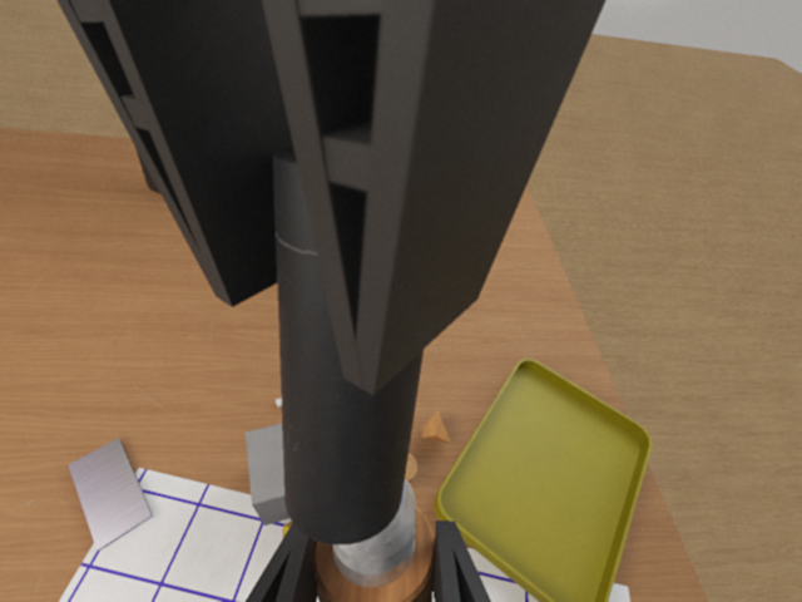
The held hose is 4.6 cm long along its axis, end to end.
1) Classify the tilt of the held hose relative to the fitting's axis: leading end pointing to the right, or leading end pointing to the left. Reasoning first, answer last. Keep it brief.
Leading end at (344, 489)
10 mm back along its center line: (347, 438)
If it were straight, that would be at (339, 439)
The difference has a component of 7.8 px to the right
At about 7.58 px/mm, that's 7.8 / 7.58 = 1.0 mm
Its tail end leans asin(1.0 / 10) = 6° that way, so its leading end points to the left
=> Left

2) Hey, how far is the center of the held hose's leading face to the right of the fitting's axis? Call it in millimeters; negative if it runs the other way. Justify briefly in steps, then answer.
Leading end at (344, 489), fitting at (371, 488)
Gap along the axis ≈ 4.8 mm
Pushed straight on, it lands at (346, 511)
Its miss has a component of 26.6 px to the left
Scale that way ≈ 6.55 px/mm
Offset = 26.6 / 6.55 = 4.1 mm
=> -4.1
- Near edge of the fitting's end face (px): (375, 520)
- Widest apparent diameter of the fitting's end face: 70 px
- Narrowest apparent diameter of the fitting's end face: 60 px
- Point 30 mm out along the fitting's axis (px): (363, 325)
